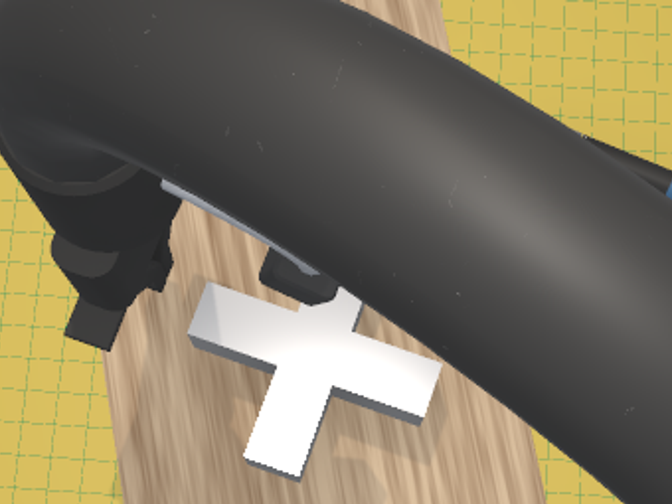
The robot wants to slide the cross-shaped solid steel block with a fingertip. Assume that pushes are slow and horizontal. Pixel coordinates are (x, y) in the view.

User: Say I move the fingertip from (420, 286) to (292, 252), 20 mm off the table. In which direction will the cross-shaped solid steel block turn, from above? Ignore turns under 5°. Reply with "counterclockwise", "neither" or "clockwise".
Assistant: counterclockwise
